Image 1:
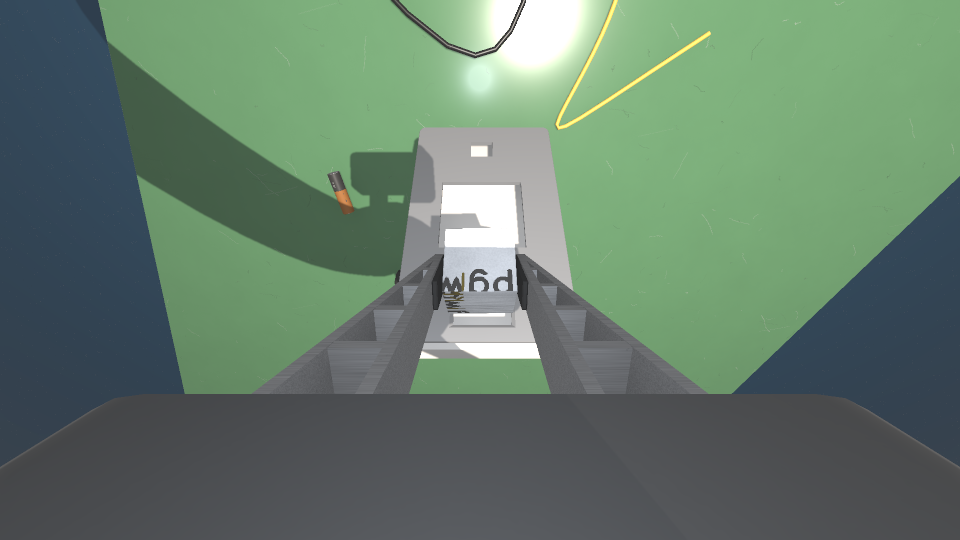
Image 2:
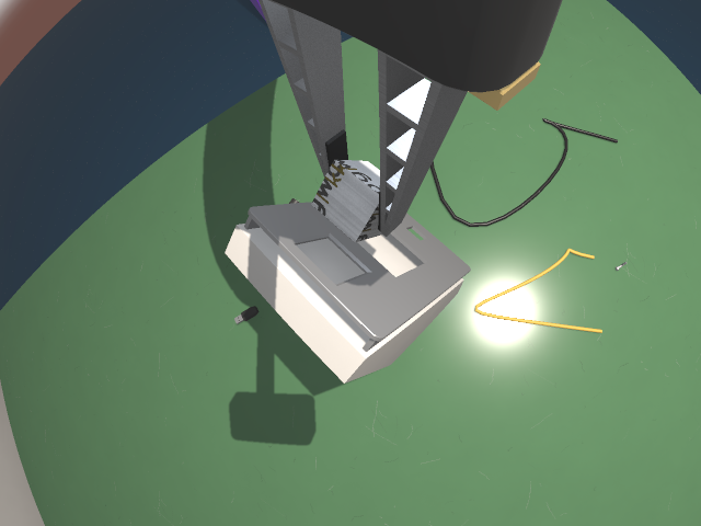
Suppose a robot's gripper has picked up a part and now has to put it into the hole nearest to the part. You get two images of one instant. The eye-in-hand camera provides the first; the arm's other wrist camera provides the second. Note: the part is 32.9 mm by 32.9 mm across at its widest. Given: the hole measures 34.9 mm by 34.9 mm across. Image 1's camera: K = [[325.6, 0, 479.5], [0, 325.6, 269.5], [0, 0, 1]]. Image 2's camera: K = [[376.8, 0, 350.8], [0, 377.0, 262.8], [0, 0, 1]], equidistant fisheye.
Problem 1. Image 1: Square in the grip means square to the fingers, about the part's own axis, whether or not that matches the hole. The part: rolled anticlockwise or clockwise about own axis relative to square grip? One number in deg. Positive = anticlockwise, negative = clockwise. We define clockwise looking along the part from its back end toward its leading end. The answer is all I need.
0
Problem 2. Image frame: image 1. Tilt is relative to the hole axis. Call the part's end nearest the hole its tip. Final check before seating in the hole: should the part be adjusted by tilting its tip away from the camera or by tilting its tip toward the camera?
It should be adjusted by tilting its tip 2° toward the camera.
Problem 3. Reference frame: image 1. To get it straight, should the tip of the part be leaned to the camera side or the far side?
Lean it 2° to the camera side.
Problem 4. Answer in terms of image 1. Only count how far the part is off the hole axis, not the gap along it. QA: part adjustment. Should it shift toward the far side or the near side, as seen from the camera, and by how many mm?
Far side, 5.0 mm
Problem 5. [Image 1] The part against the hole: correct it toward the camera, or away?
away
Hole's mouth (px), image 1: (482, 296)
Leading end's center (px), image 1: (480, 283)
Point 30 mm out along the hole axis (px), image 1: (482, 273)
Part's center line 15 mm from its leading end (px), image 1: (480, 271)
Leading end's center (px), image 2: (349, 219)
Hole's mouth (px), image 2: (332, 256)
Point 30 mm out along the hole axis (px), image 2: (358, 216)
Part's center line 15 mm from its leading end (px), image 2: (362, 197)
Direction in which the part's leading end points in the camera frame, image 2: [-0.46, 0.74, 0.49]
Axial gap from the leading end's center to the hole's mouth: 27.3 mm
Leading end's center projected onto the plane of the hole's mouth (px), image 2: (326, 256)
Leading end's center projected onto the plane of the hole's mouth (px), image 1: (480, 304)
